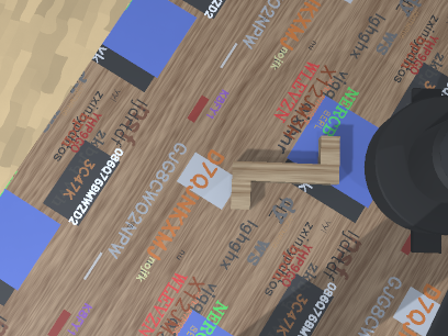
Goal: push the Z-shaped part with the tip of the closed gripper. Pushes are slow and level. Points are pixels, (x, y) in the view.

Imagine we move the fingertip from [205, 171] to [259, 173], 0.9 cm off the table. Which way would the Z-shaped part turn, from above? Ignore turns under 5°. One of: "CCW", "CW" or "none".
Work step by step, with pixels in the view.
In the view, it goes mostly right.
The center of mass is at [285, 173].
The push's line passes through the center of mass.
Pushing right, through the center of mass, slides it with almost no turn.
Answer: none
